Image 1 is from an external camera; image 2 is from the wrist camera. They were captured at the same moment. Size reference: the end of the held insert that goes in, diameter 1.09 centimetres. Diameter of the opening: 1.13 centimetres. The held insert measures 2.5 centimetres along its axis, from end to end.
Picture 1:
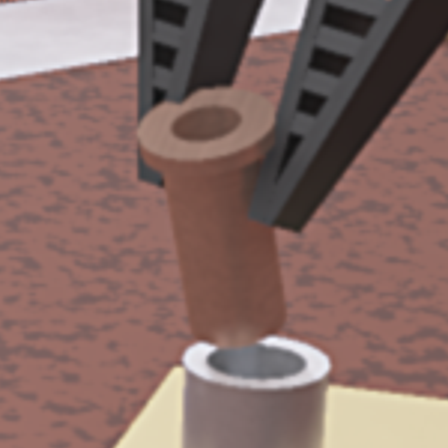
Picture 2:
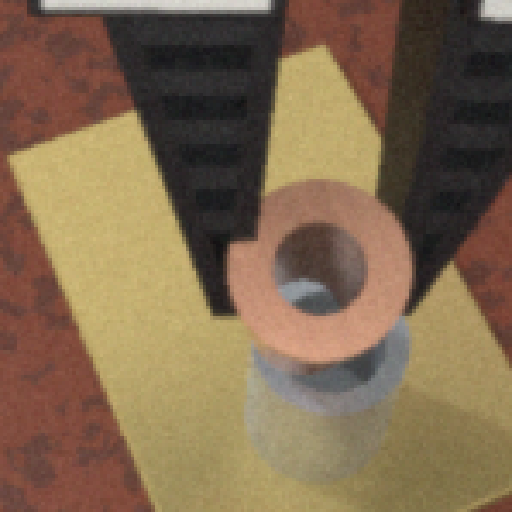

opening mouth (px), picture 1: [256, 361]
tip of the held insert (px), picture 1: [238, 320]
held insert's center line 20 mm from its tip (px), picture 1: [212, 163]
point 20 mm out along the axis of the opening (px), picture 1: [266, 186]
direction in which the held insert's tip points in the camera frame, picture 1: [0.17, 0.77, 0.61]
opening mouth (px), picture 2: [331, 340]
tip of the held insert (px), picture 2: [302, 319]
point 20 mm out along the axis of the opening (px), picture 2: [349, 242]
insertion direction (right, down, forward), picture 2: [0.09, 0.46, 0.88]
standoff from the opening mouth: 3.9 mm
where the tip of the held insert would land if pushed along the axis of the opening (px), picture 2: [300, 336]
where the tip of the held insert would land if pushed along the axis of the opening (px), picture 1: [236, 353]
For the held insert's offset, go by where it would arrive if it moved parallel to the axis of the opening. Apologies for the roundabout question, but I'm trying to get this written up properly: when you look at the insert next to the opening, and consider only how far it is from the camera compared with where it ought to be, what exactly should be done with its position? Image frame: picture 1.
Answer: Move it closer to the camera
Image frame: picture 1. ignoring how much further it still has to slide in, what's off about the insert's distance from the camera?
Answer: it's too far
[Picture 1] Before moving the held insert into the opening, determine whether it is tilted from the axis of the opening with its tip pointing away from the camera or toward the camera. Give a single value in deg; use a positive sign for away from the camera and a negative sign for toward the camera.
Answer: 13.4
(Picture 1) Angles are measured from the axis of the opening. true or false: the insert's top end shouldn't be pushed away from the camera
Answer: false
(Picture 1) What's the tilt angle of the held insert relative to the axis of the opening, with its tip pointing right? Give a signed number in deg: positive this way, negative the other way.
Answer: 10.2
